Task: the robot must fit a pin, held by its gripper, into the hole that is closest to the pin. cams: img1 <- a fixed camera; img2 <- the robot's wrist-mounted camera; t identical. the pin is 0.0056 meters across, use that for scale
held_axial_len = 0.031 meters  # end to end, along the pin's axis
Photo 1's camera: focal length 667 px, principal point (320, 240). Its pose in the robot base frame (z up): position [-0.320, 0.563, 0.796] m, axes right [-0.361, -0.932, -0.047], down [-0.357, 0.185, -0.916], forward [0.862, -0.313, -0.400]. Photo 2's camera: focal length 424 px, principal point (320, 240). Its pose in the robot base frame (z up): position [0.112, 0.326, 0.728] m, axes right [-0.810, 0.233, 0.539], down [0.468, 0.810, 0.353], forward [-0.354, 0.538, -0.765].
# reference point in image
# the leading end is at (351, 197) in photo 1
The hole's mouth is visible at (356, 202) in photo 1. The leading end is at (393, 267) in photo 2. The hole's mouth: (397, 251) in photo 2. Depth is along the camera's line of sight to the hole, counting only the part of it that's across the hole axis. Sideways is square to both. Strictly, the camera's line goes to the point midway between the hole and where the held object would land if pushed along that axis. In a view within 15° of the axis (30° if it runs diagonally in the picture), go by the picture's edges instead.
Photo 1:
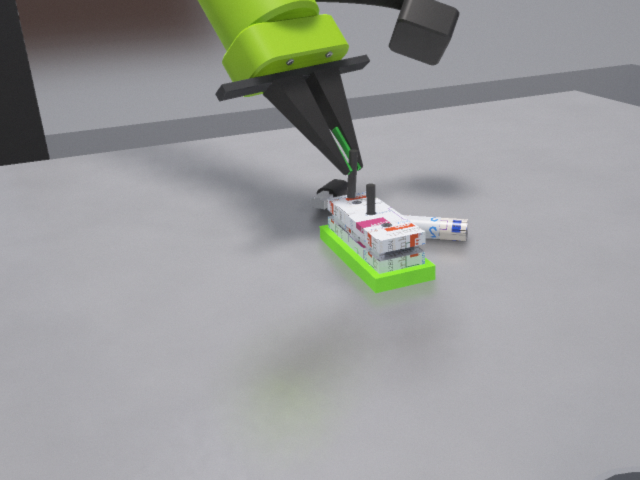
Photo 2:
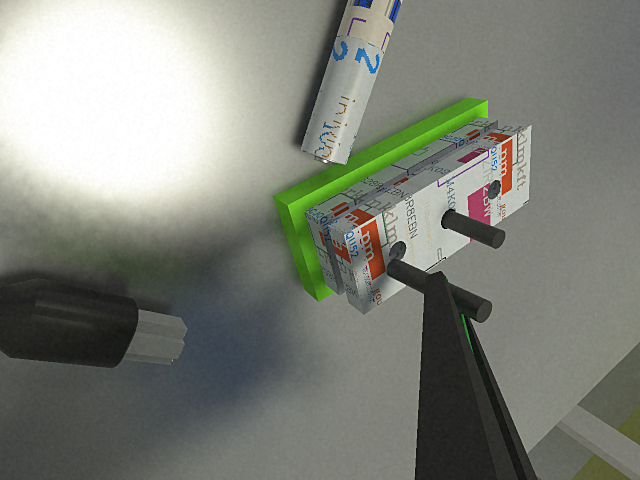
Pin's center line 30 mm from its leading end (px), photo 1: (353, 152)
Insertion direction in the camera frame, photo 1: [0.05, 0.92, 0.40]
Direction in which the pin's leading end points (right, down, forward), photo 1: [-0.03, 0.92, 0.40]
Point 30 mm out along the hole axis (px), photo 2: (481, 297)
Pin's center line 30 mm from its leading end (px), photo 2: (480, 310)
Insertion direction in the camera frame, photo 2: [-0.54, -0.35, 0.77]
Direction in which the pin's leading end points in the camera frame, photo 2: [-0.54, -0.28, 0.79]
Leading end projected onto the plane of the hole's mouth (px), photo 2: (387, 264)
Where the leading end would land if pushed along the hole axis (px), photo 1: (351, 201)

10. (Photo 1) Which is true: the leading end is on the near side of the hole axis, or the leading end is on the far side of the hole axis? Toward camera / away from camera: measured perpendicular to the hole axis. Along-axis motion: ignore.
Far side

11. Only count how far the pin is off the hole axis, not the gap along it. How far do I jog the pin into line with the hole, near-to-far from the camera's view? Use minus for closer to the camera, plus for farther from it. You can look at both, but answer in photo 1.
-3 mm

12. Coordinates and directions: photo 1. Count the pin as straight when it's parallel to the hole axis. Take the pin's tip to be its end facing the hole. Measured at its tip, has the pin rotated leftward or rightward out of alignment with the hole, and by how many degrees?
Leftward, 5°

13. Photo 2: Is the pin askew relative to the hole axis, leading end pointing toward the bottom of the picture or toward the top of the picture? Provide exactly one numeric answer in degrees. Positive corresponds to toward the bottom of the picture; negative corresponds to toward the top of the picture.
+4

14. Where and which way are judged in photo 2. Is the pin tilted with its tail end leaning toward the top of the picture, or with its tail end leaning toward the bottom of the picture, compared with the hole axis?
Up
